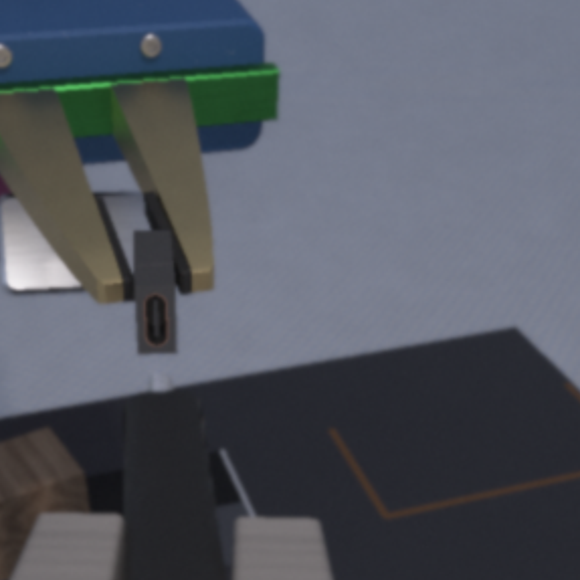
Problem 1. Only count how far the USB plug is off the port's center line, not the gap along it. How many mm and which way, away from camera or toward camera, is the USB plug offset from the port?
20 mm toward the camera.
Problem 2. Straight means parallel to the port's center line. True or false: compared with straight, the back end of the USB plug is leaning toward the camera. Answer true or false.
true
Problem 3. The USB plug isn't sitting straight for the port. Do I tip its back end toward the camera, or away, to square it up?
Away
